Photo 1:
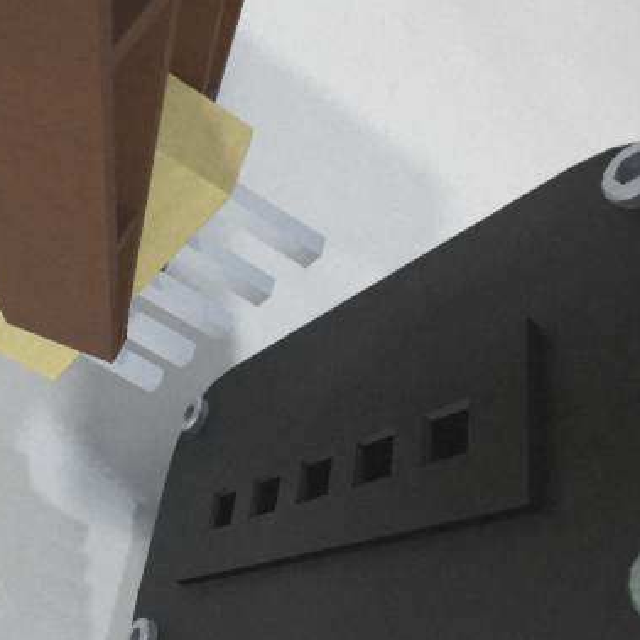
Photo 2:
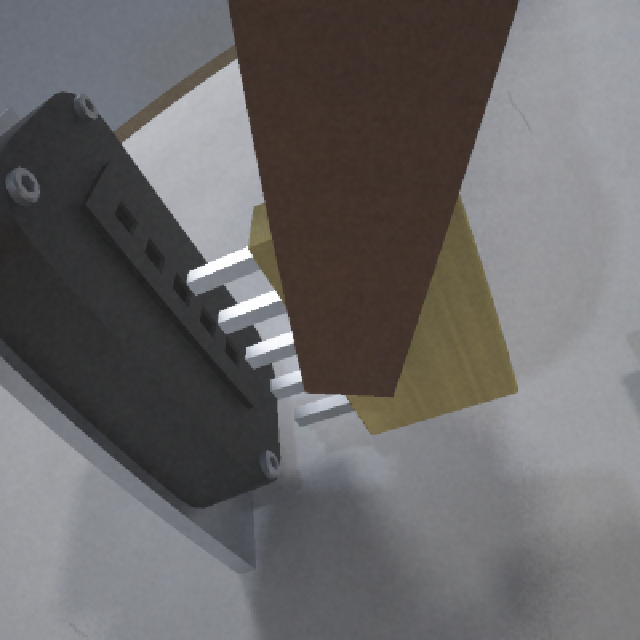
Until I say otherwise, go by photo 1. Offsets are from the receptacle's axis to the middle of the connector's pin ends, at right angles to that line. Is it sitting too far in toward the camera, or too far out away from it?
Too far out away from it
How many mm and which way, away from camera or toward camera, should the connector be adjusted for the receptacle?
14.4 mm toward the camera.
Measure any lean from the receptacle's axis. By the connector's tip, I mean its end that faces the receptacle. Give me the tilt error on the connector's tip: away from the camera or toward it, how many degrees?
Toward the camera, 5°
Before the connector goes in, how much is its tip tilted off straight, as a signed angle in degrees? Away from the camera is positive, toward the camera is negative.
-5°
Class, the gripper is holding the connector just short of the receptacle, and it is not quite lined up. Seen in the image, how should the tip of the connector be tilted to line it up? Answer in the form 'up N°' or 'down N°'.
up 3°
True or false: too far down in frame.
False
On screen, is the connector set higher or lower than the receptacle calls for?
higher
